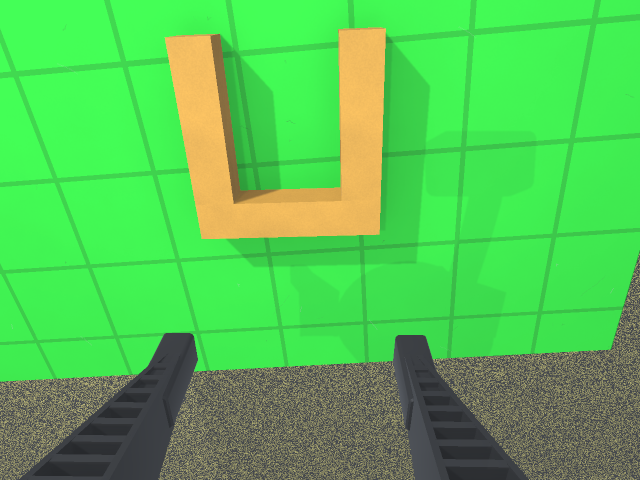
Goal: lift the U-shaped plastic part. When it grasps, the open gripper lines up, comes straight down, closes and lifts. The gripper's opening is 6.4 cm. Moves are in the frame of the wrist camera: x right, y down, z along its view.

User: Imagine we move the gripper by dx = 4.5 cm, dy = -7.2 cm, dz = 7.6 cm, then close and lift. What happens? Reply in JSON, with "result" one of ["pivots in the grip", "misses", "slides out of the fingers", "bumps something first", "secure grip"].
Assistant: {"result": "secure grip"}
